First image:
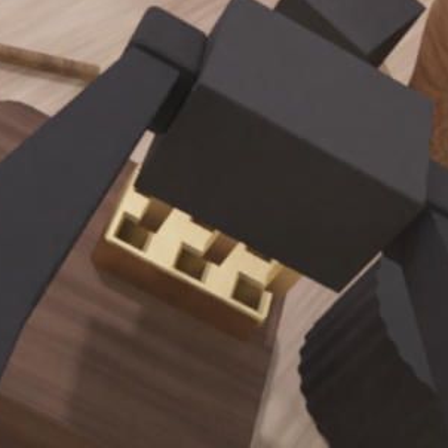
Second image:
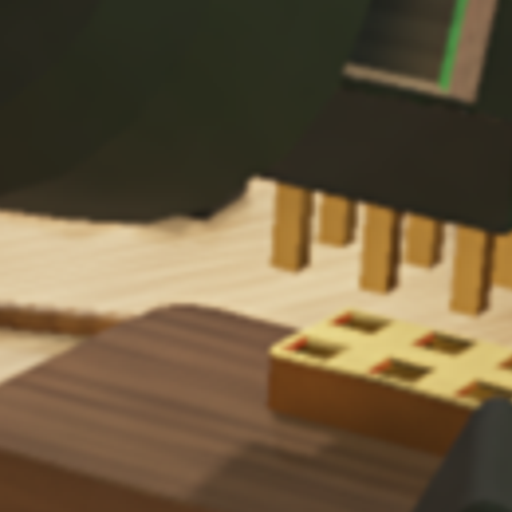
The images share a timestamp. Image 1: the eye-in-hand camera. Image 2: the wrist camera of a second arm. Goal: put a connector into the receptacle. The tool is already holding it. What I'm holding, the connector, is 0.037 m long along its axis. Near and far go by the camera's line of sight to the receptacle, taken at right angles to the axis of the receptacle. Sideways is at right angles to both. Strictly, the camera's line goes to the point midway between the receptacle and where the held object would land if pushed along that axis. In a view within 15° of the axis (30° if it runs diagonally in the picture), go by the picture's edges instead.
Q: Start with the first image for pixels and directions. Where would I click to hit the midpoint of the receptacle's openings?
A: [201, 239]
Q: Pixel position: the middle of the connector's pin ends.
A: [220, 229]
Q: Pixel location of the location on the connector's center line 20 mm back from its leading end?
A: [275, 159]
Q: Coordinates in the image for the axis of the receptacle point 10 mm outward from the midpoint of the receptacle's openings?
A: [224, 208]
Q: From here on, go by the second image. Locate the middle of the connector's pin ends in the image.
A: [401, 275]
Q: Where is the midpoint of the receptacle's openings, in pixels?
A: [423, 356]
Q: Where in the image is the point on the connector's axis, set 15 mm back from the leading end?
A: [411, 156]
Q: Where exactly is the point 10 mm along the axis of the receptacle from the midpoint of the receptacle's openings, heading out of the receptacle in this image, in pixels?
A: [429, 281]
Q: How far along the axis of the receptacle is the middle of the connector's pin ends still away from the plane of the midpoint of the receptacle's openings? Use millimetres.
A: 12.8 mm
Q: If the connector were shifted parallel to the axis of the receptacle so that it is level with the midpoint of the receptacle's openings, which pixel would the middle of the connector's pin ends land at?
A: [392, 374]
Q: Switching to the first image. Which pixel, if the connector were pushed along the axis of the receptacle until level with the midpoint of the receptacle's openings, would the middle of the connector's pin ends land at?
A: [189, 269]
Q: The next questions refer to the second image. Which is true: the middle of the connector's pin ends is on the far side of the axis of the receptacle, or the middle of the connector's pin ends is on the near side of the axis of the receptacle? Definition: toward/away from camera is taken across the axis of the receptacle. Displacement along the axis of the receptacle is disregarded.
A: Near side
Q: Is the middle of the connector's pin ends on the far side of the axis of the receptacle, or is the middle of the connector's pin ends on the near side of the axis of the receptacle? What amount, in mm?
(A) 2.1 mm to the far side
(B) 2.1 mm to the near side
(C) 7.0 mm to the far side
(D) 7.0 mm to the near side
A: D
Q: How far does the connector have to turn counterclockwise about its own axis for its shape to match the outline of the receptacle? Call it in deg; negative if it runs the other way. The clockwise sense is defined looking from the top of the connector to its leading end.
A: -1
